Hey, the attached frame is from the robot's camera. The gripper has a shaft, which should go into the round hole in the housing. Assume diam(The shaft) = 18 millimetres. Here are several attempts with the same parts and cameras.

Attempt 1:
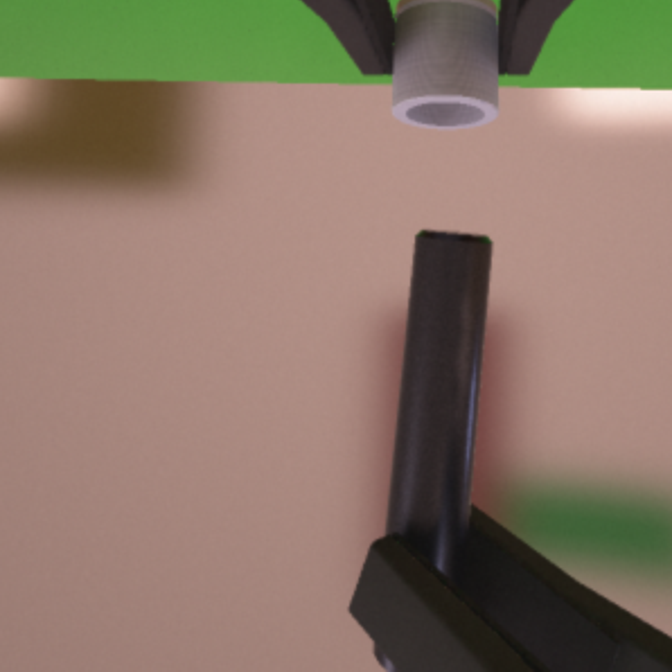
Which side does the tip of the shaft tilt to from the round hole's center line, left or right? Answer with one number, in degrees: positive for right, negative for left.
+5
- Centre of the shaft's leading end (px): (454, 232)
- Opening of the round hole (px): (445, 114)
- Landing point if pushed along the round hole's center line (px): (455, 119)

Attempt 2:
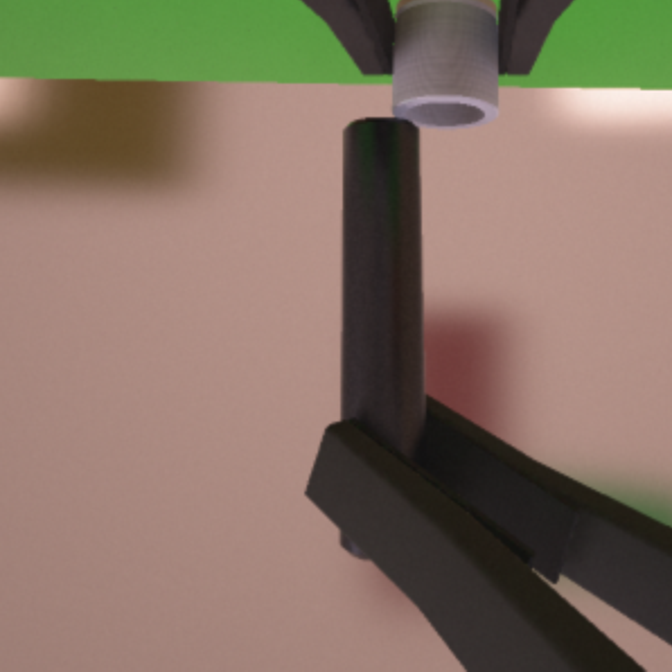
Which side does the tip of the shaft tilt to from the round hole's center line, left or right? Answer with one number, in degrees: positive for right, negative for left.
-2
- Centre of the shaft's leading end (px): (381, 124)
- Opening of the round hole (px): (445, 114)
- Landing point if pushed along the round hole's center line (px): (382, 116)

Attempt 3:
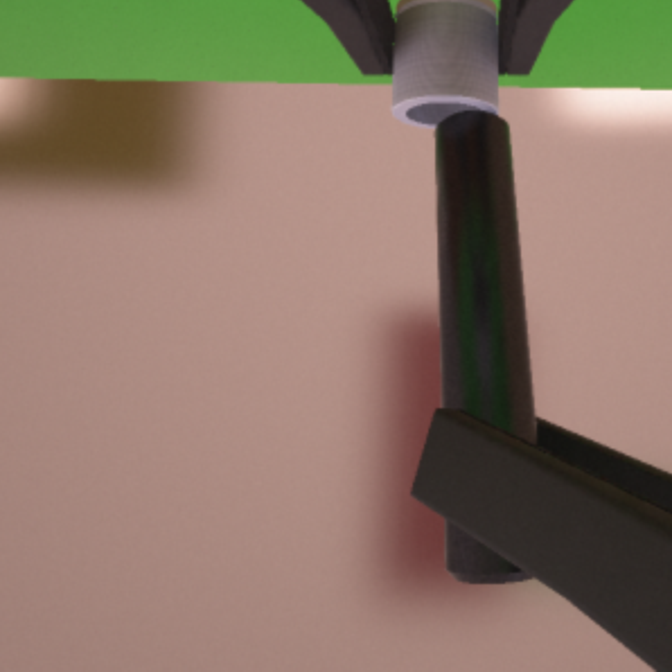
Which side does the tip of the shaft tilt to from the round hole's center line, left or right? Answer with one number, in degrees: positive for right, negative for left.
-3
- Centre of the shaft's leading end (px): (471, 125)
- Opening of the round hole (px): (445, 114)
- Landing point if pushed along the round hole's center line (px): (471, 118)

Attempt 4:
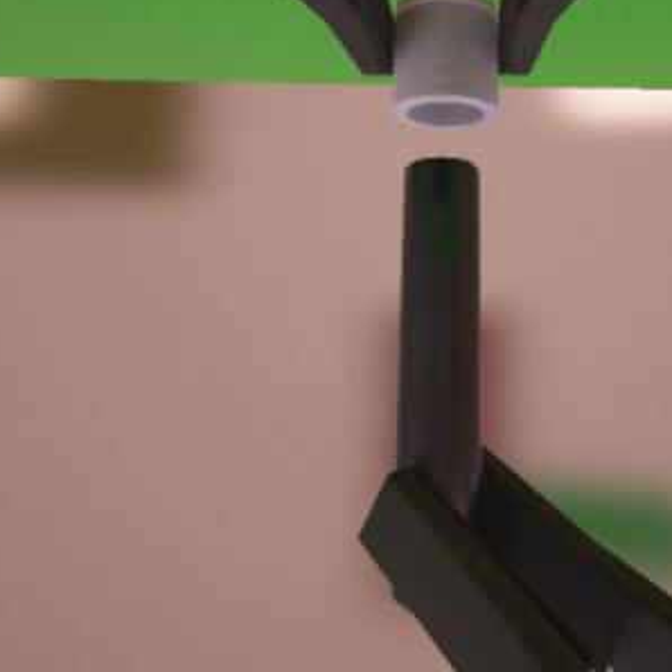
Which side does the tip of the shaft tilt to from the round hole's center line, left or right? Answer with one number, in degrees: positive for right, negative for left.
0
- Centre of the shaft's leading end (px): (442, 164)
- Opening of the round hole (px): (445, 114)
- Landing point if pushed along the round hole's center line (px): (442, 120)

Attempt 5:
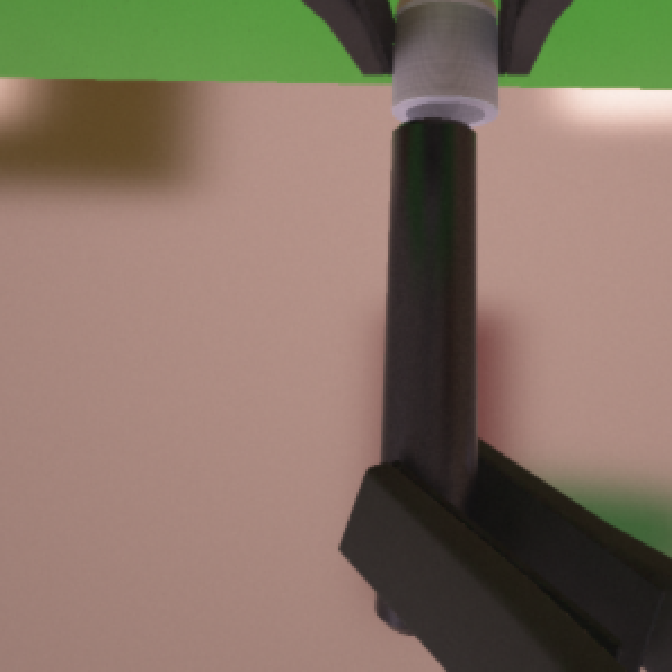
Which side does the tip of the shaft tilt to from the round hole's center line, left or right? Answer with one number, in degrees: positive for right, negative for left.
0
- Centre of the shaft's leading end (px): (434, 127)
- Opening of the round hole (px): (445, 114)
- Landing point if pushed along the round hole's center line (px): (435, 98)
